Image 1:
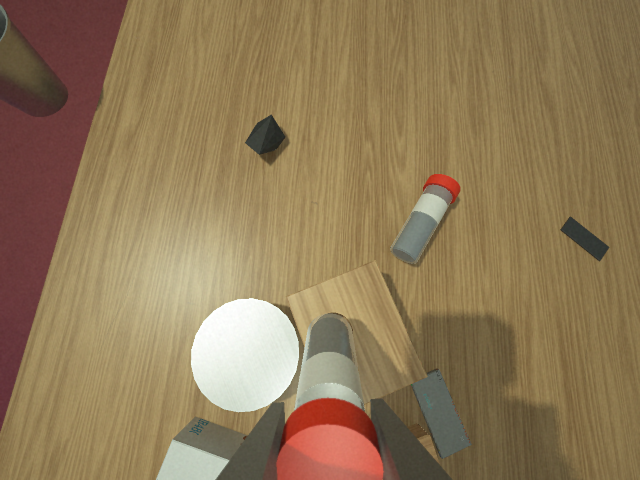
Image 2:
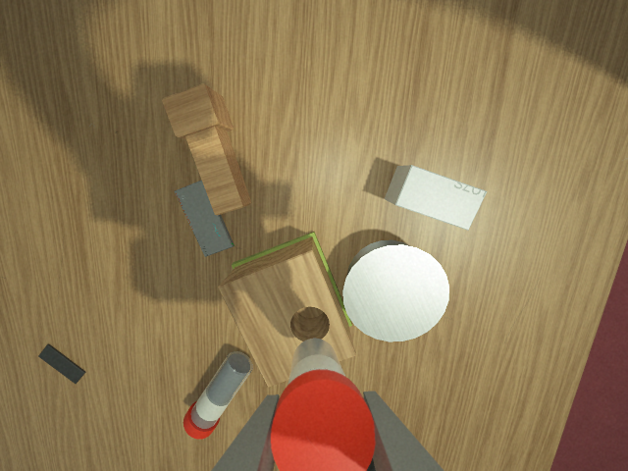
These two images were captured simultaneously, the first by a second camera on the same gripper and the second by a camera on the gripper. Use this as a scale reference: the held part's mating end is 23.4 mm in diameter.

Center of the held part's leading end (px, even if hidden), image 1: (329, 333)
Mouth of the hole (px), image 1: (333, 333)
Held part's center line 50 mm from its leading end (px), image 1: (329, 405)
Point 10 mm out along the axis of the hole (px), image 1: (333, 335)
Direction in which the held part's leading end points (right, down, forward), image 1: [0.04, -0.16, 0.99]
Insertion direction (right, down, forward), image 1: [0.01, 0.21, 0.98]
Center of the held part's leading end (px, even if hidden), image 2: (314, 361)
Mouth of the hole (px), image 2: (309, 324)
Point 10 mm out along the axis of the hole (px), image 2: (309, 333)
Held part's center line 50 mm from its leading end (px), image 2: (319, 399)
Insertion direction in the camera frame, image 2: [0.00, -0.20, 0.98]
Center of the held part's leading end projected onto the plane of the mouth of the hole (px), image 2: (314, 329)
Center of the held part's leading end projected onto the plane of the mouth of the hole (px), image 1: (328, 327)
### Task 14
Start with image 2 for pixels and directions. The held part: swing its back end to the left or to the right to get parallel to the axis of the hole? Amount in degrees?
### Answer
Left, 1°
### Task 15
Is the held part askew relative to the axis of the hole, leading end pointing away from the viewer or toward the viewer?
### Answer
Away
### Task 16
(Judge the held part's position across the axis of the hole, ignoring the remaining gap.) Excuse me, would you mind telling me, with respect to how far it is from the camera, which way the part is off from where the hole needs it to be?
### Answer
Too far from the camera
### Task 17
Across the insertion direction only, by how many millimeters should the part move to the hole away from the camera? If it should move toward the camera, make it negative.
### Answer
-3.1 mm
